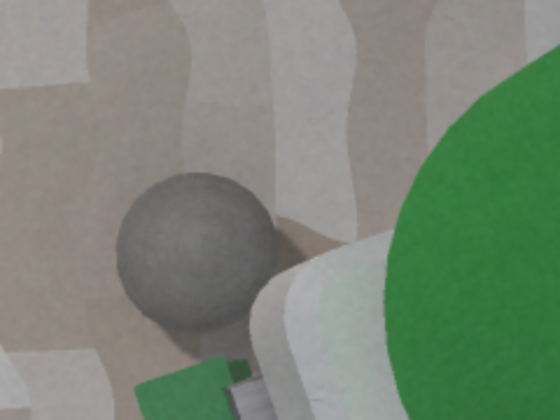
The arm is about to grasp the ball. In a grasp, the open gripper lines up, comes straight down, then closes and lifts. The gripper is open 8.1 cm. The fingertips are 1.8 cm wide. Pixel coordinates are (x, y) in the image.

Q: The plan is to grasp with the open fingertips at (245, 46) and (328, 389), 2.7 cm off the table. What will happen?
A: It slips out as the fingers close.
